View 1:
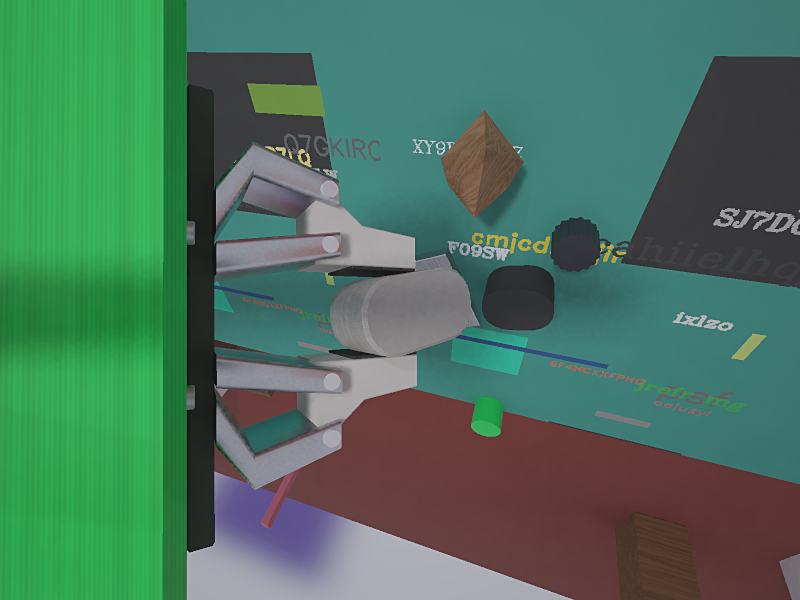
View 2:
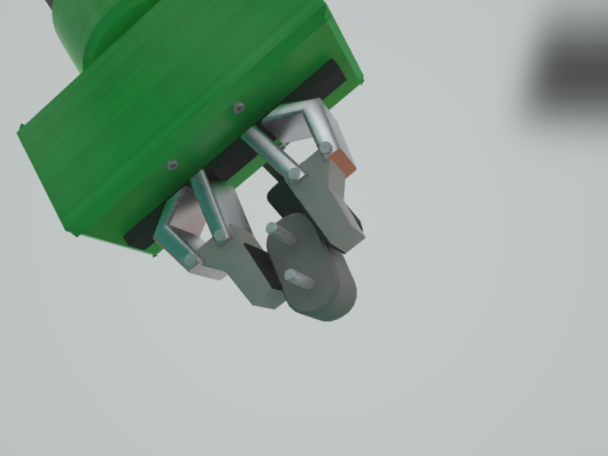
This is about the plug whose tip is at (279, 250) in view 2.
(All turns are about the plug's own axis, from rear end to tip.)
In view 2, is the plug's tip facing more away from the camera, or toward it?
toward
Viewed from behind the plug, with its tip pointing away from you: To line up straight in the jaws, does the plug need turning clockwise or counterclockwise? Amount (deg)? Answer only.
11.0° clockwise
